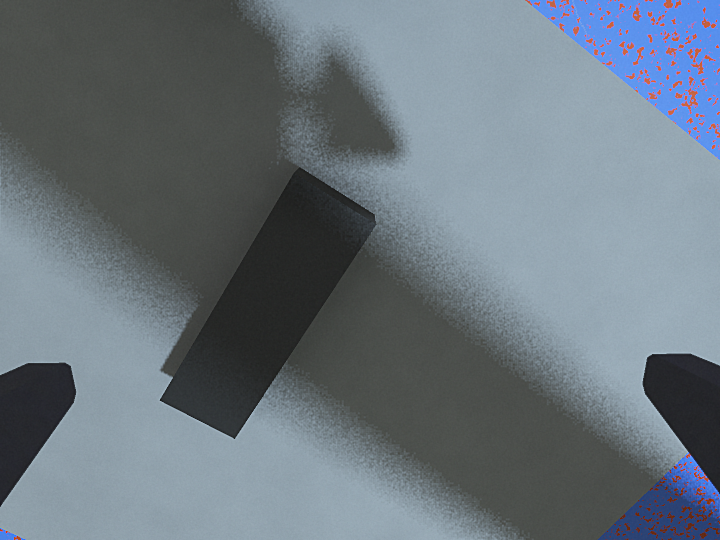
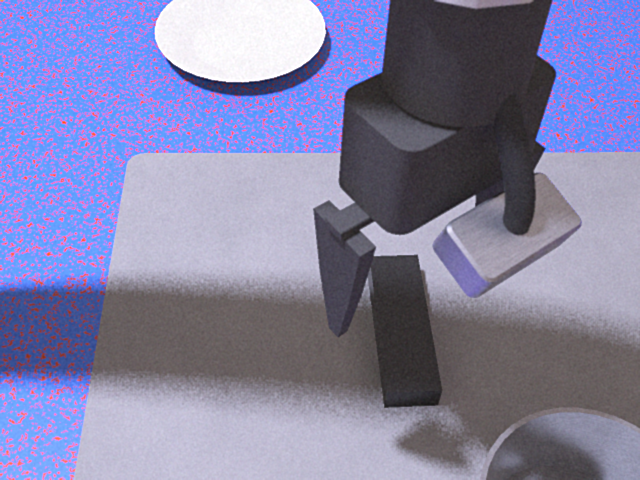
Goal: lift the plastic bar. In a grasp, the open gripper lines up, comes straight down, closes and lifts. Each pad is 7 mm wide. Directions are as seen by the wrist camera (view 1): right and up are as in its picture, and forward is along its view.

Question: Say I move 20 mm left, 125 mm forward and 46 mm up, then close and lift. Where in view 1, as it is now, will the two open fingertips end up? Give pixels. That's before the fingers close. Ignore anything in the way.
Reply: (191, 212) and (436, 209)

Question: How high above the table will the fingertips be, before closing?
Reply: 10 mm

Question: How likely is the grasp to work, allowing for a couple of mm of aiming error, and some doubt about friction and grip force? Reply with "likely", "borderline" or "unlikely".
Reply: borderline
